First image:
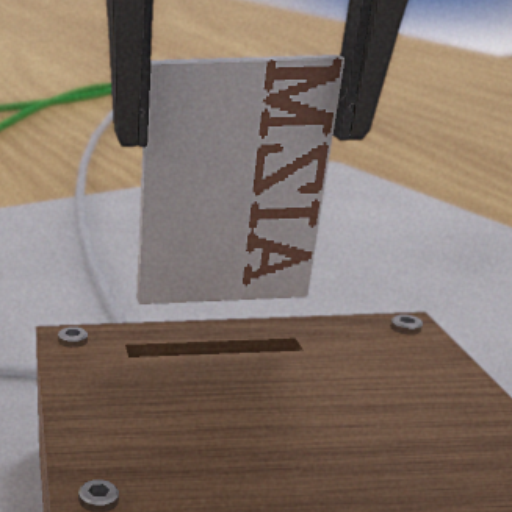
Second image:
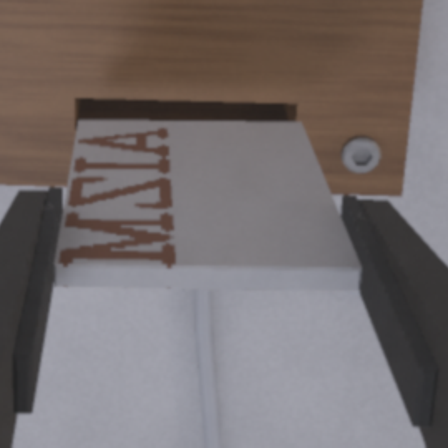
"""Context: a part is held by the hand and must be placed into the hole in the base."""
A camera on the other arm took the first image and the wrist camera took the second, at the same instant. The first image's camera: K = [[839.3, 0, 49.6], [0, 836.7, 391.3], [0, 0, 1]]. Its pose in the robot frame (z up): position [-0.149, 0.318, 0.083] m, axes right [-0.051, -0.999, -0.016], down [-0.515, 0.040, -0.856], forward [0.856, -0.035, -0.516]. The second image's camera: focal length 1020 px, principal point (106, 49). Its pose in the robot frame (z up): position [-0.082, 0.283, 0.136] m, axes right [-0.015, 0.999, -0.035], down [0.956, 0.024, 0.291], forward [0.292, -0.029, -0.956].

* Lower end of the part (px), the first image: (221, 298)
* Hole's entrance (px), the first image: (213, 347)
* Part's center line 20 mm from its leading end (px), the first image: (235, 157)
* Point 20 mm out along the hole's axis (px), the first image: (225, 218)
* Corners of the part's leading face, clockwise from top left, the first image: (136, 298), (302, 291), (307, 297), (138, 305)
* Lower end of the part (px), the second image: (189, 129)
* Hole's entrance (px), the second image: (185, 116)
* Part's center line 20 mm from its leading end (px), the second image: (198, 211)
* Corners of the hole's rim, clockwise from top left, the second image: (74, 97), (297, 103), (295, 135), (74, 130)
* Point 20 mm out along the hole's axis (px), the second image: (193, 188)
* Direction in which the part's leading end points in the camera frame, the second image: [0.03, -0.29, 0.96]
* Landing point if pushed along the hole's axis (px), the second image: (186, 101)
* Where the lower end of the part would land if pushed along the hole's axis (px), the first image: (216, 353)
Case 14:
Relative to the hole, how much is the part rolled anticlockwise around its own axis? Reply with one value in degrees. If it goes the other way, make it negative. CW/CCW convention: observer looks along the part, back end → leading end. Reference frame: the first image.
+1
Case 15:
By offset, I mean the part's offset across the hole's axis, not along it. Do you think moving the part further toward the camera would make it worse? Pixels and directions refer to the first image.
Yes
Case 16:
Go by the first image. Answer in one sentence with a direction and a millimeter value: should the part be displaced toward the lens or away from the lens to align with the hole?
It should be displaced 1.9 mm away from the lens.
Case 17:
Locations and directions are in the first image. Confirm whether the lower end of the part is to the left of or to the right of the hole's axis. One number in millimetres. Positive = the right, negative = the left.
+0.5
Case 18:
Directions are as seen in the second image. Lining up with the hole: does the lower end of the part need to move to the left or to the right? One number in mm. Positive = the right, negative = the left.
-0.3
